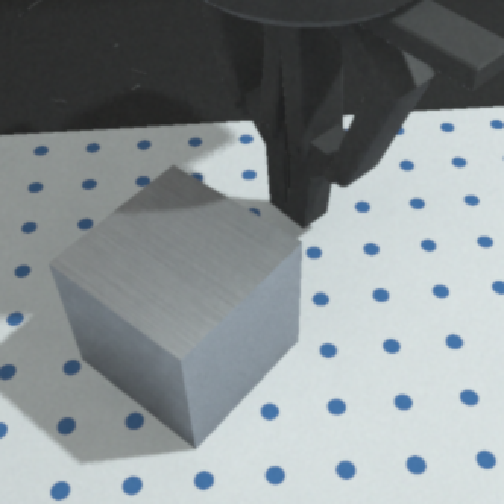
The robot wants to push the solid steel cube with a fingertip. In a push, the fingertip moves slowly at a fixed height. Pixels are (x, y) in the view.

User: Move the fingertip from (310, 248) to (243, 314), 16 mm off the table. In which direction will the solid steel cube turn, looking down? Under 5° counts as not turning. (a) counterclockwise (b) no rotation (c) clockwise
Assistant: c
